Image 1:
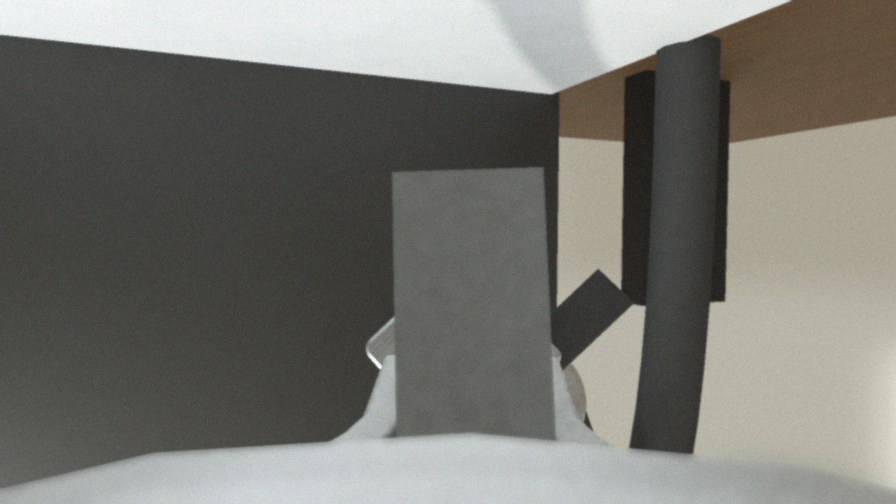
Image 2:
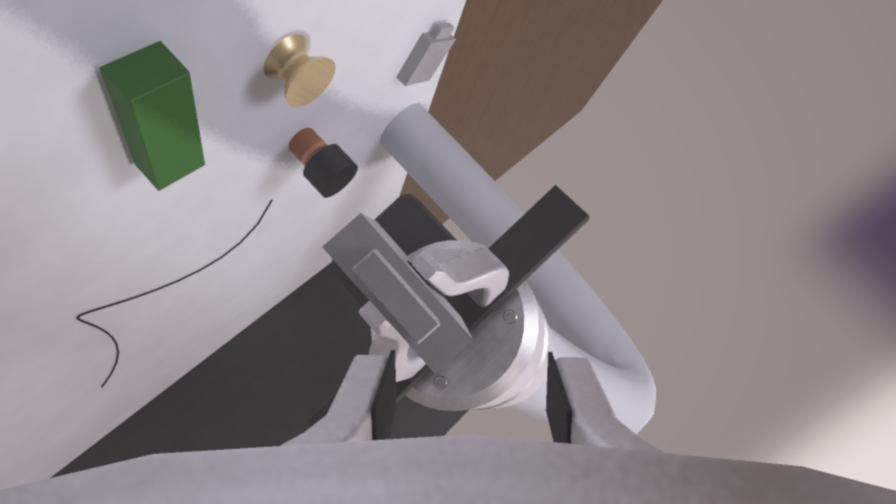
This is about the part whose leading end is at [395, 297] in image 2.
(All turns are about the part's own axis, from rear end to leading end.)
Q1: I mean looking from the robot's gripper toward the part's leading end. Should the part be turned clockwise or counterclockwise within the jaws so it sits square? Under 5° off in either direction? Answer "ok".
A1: ok
